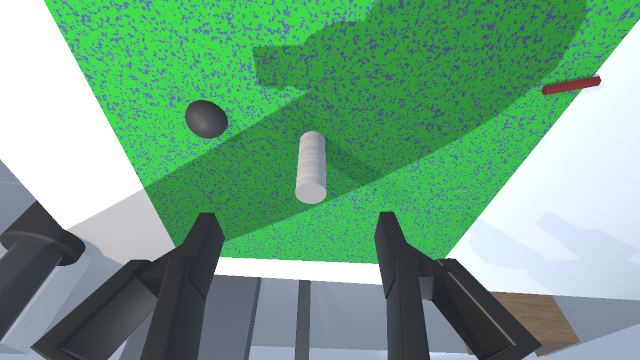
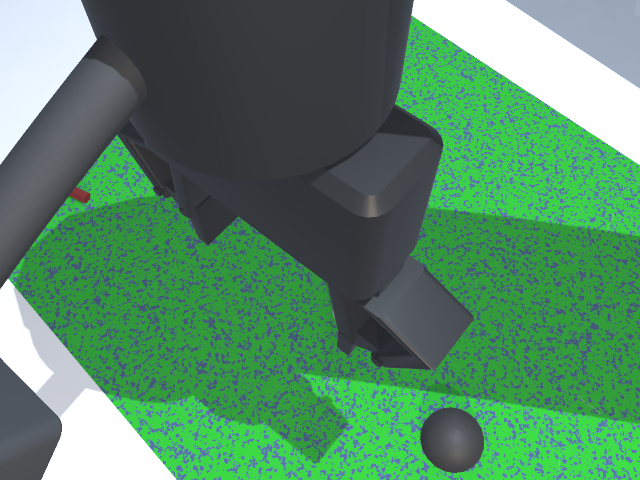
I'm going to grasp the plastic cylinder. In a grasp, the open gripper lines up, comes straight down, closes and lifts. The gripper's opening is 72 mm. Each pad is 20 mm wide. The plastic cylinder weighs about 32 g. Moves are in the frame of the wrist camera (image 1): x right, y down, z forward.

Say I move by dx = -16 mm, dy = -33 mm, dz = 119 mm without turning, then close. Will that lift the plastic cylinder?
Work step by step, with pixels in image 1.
Open fingertips: [252, 166] and [331, 166]
Their height above the table: 38 mm
Way in: clear.
The fingers overlap it by 34 mm from their tips.
Width at the pads: 35 mm
Once gripped, the pads press on it head-on.
Weight: about 32 g
Center of mass: [311, 164], 0 mm horizontally from the middle of where it's gripped
The pads can hold that.
Answer: Yes.
